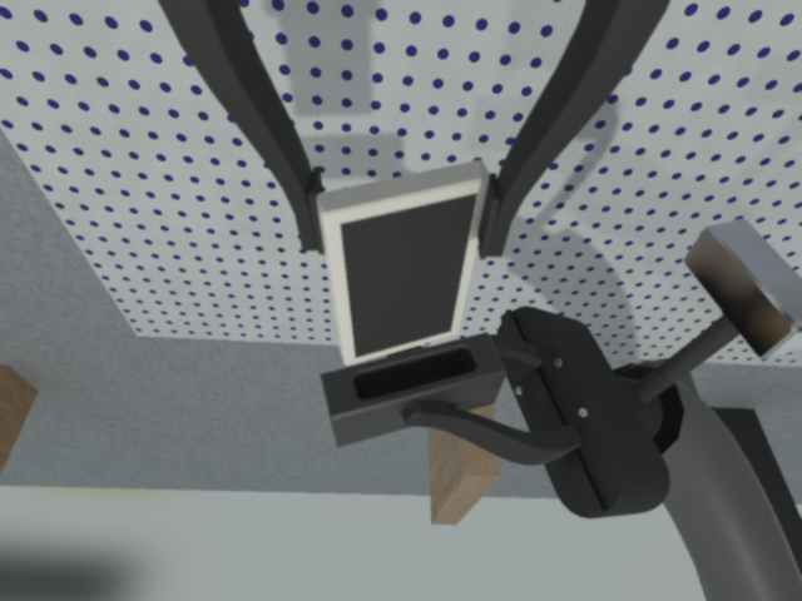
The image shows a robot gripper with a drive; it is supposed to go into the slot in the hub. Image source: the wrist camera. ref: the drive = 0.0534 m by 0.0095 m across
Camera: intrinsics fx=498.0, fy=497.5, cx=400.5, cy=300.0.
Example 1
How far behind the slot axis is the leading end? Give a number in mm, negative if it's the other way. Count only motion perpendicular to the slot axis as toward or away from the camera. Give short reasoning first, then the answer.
Leading end at (400, 341), slot at (415, 371)
Gap along the axis ≈ 17.0 mm
Pushed straight in, it lands at (399, 359)
Its miss has a component of 10.4 px away from the viewer
Scale that way ≈ 1.89 px/mm
Offset = 10.4 / 1.89 = 5.5 mm
So: 5.5

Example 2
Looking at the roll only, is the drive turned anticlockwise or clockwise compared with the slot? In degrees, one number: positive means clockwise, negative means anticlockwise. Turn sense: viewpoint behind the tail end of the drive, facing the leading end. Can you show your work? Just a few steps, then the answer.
Across its leading end, its midline runs from (344, 357) to (454, 326)
Matched to the slot, that would run from (343, 355) to (455, 328)
So it's rolled about 2° anticlockwise
So: -2

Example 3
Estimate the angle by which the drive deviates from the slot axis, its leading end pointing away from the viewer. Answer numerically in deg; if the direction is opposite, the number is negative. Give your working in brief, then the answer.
Leading end at (400, 341)
50 mm back along its center line: (403, 271)
If it were straight, that would be at (403, 271)
The difference has a component of 0.0 px toward the viewer
At about 2.14 px/mm, that's 0.0 / 2.14 = 0.0 mm
Its tail end leans asin(0.0 / 50) = 0° that way
So: 0

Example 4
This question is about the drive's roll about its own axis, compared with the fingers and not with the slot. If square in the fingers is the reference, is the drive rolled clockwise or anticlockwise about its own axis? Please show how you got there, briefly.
Across its leading end, its midline runs from (344, 357) to (454, 326)
Square in the fingers, that would run from (342, 339) to (458, 343)
So it's rolled about 20° anticlockwise
So: Anticlockwise
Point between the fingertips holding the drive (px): (402, 244)
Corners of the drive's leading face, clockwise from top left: (341, 349), (451, 319), (457, 333), (346, 365)
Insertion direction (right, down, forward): [-0.02, 0.58, 0.81]
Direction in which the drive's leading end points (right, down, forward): [-0.02, 0.58, 0.81]
